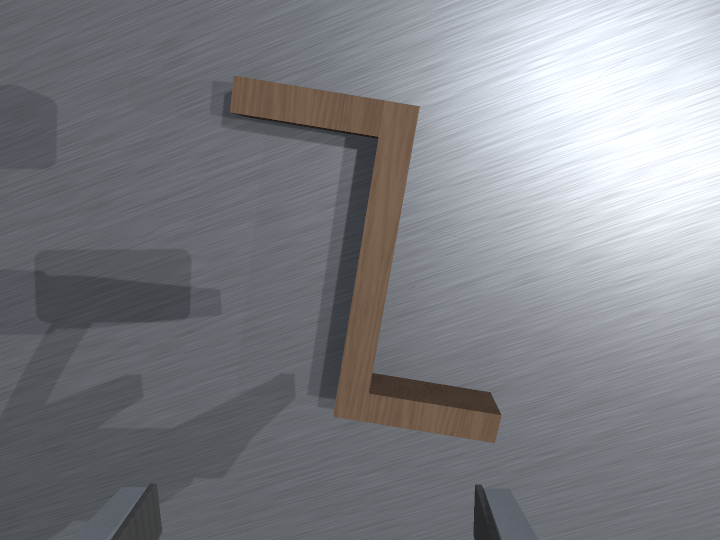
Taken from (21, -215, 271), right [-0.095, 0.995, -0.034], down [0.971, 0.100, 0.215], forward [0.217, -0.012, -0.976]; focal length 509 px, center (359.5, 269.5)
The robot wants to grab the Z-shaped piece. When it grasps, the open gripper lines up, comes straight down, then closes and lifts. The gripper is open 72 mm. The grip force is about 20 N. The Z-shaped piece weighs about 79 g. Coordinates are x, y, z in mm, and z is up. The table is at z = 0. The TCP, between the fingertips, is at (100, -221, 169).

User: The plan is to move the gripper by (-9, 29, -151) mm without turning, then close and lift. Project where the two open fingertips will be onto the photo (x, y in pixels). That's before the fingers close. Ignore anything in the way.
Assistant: (337, 301) and (478, 300)

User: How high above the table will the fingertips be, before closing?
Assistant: 18 mm

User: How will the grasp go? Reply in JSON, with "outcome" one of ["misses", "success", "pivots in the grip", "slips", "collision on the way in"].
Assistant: {"outcome": "success"}

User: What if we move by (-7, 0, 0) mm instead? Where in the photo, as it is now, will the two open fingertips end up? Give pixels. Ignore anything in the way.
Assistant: (160, 481) and (478, 482)
